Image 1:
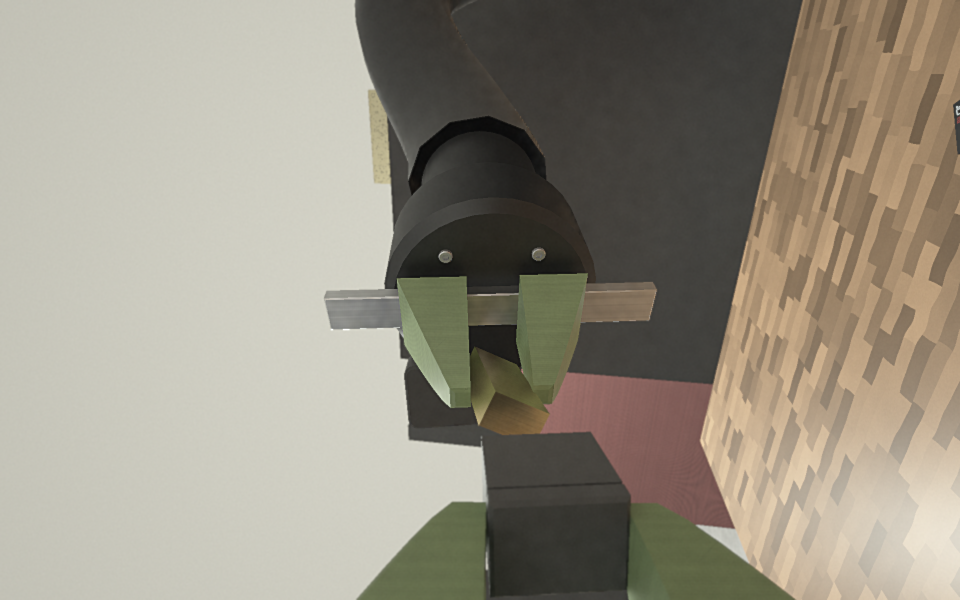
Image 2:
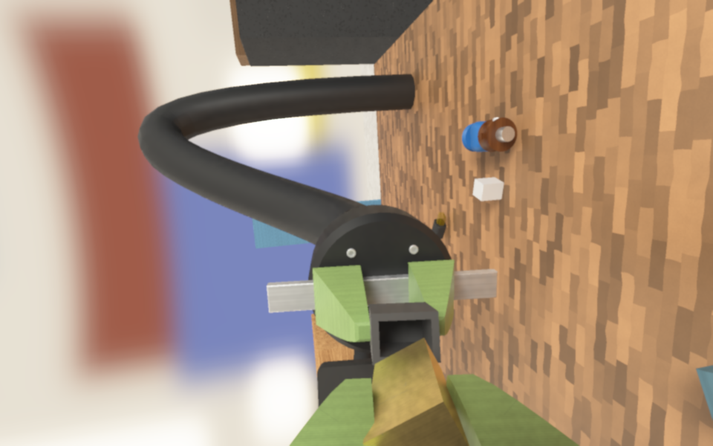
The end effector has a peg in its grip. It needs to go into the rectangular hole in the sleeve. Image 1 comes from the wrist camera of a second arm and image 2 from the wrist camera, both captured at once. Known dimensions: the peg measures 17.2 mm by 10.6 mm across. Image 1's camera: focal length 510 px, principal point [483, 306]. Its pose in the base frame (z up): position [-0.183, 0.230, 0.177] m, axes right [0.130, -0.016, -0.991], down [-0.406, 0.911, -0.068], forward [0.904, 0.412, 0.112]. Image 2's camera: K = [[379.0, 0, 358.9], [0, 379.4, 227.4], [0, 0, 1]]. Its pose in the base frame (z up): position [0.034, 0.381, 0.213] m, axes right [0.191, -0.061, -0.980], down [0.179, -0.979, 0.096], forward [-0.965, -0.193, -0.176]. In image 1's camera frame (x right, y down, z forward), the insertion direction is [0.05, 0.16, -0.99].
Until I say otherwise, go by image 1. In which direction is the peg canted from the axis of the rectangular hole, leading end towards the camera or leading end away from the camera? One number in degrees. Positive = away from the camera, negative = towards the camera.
3
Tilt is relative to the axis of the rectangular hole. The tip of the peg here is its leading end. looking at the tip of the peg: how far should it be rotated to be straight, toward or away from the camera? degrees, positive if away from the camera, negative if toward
-3°
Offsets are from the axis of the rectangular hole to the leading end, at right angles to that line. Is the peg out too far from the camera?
No
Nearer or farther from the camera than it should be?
nearer
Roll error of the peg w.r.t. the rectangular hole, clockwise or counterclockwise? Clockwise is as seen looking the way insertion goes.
counterclockwise
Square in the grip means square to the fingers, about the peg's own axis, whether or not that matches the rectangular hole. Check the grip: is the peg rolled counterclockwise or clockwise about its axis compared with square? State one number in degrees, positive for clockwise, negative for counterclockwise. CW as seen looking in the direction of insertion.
-27
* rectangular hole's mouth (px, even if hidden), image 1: [536, 471]
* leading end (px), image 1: [514, 419]
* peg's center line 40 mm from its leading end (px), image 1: [492, 373]
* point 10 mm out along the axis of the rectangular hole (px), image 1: [530, 452]
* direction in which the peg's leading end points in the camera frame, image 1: [0.14, 0.19, -0.97]
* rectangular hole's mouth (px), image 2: [405, 338]
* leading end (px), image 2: [407, 366]
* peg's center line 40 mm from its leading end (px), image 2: [415, 433]
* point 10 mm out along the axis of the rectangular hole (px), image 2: [409, 344]
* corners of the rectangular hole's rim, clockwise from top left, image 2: [378, 321], [431, 319], [433, 355], [380, 357]
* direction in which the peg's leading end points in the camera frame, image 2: [0.09, 0.03, 1.00]
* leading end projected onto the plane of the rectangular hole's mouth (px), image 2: [399, 347]
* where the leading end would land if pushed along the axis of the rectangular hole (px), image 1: [525, 459]
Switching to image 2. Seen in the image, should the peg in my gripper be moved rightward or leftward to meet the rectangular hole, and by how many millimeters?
Rightward, 2 mm
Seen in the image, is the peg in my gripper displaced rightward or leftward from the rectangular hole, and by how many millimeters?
Leftward, 2 mm
